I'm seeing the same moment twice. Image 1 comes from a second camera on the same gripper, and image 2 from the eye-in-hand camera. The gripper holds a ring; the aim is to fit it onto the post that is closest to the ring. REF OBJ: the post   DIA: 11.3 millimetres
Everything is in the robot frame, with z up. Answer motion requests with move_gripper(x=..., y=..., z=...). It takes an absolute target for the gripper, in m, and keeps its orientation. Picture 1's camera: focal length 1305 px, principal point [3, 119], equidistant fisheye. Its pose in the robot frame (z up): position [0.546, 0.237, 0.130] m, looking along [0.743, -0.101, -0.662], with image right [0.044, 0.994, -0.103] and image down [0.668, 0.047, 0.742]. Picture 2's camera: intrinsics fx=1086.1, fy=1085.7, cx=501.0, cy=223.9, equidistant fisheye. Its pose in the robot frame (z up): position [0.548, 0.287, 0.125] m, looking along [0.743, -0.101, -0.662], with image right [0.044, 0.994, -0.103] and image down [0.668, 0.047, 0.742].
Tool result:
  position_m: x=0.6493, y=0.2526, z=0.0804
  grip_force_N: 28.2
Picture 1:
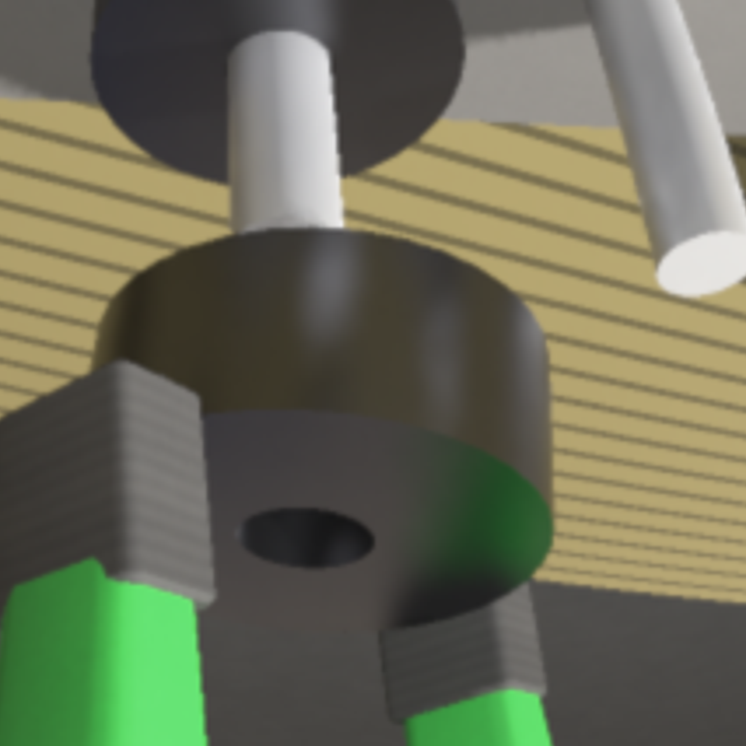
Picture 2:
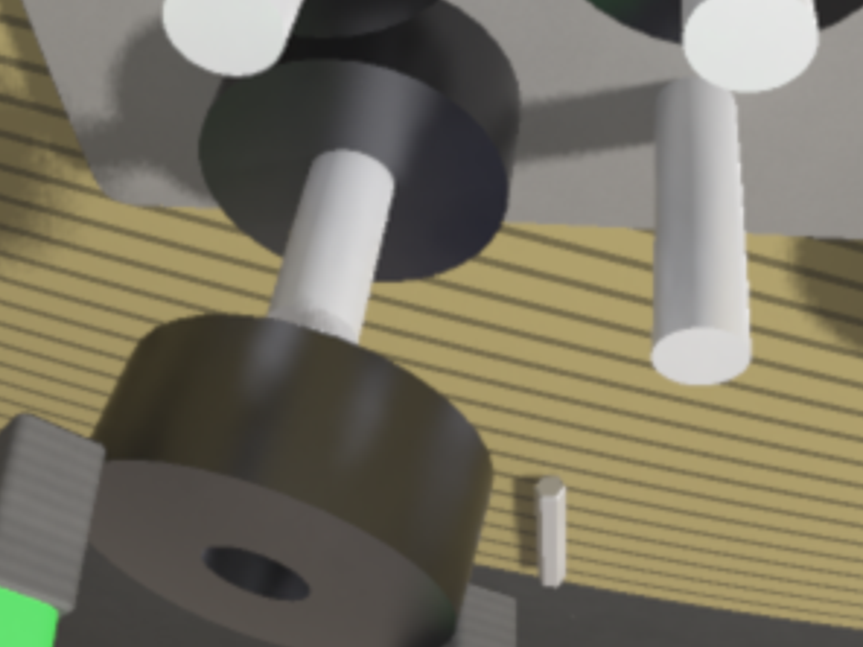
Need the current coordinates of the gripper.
x=0.6493, y=0.2526, z=0.0804
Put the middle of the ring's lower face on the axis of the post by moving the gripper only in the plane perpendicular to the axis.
move_gripper(x=0.6501, y=0.2499, z=0.0804)
